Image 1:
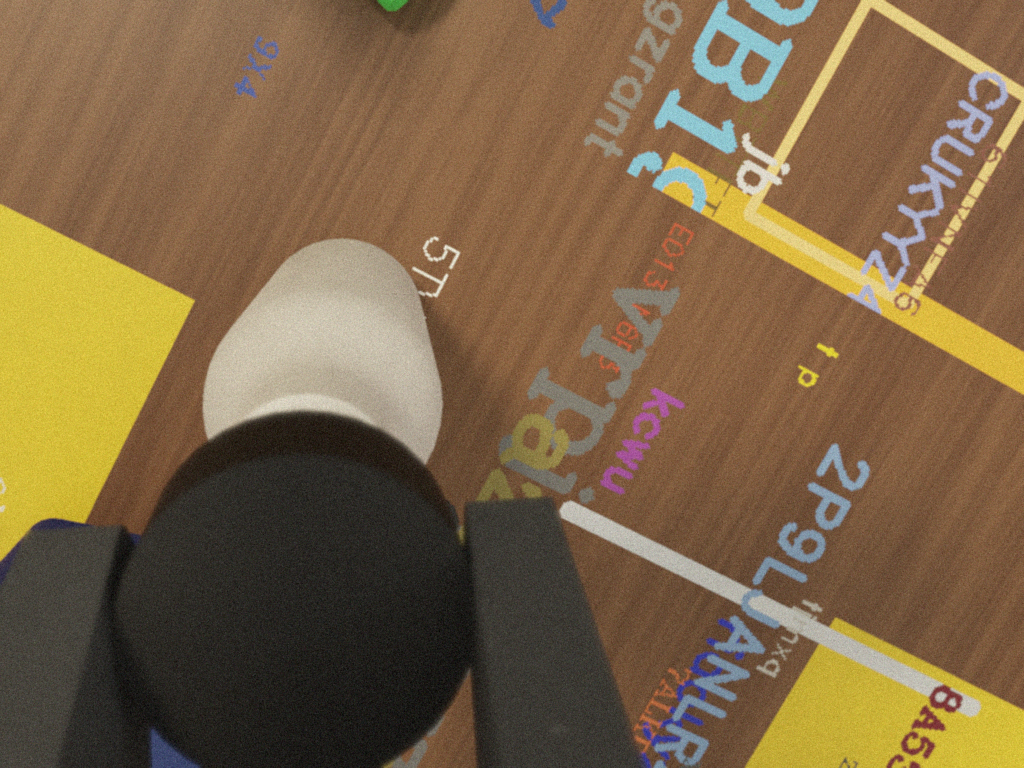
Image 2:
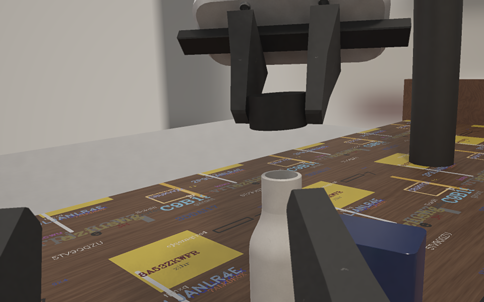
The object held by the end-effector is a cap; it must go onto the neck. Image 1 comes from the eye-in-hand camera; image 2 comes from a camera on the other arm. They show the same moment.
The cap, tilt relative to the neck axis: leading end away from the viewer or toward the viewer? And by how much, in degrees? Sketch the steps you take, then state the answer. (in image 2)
If it were straight, the cap would be seen about 81° from end-on
It's seen about 82° from end-on
Its rear end leans 82 - 81 = 1° away from the viewer, so its leading end points toward the viewer
Answer: Toward, 1°

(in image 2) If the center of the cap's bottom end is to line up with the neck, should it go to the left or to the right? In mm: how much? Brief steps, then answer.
Leading end at (278, 126), neck at (281, 174)
Gap along the axis ≈ 20.6 mm
Pushed straight on, it lands at (279, 174)
Its miss has a component of 2.3 px to the left
Scale that way ≈ 2.38 px/mm
Offset = 2.3 / 2.38 = 1.0 mm
Answer: Right, 1.0 mm

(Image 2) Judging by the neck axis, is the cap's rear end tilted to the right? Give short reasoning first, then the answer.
Leading end at (278, 126)
10 mm back along its center line: (277, 102)
If it were straight, that would be at (278, 102)
The difference has a component of 1.1 px to the left
At about 2.46 px/mm, that's 1.1 / 2.46 = 0.4 mm
Its rear end leans asin(0.4 / 10) = 2° that way, so its leading end points to the right
Answer: No

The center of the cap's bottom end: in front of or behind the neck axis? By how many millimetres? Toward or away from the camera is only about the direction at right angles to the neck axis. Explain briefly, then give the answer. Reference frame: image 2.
Image 2: leading end at (278, 126), neck at (281, 174)
Image 1: leading end at (304, 557), neck at (307, 482)
Let g be the gap along the axis, d the offset away from image 2's camera, and s the offset to the right in image 2
s ≈ -1.0 mm
In image 2 it looks 20.0 mm out along the axis: 0.97 g + 0.26 d = 20.0
In image 1 it looks 5.8 mm out along the axis: 0.29 g + 0.86 d + 0.41 s = 5.8
Solving: g = 20.5 mm, d = 0.3 mm
Answer: Behind, 0.3 mm
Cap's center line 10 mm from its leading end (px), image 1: (301, 607)
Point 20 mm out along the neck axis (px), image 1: (291, 555)
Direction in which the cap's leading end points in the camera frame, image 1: [-0.16, -0.20, 0.97]
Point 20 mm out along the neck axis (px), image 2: (280, 127)
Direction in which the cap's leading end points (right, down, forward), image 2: [0.07, 0.98, 0.19]
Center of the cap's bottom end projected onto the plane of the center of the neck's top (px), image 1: (318, 481)
